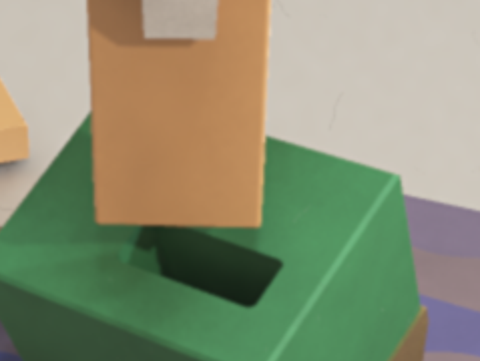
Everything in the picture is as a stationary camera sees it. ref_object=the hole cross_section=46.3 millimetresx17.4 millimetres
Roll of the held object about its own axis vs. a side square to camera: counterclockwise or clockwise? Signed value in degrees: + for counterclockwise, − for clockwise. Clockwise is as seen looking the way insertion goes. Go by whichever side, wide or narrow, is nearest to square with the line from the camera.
-4

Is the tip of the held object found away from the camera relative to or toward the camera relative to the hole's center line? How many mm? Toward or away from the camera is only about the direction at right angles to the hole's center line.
away, 6 mm

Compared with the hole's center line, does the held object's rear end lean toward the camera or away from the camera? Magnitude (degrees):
away, 14°

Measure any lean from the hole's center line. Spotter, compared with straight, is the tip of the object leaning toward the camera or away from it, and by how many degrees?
Toward the camera, 14°

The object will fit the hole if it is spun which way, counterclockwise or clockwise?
clockwise

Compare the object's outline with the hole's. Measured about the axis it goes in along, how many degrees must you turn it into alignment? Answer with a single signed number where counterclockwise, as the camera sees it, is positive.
-31 degrees
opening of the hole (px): [198, 260]
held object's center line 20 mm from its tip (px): [179, 144]
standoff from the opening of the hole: 15 mm
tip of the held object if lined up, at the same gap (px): [185, 225]
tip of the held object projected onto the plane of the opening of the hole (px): [191, 245]
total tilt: 22°
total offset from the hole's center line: 6 mm
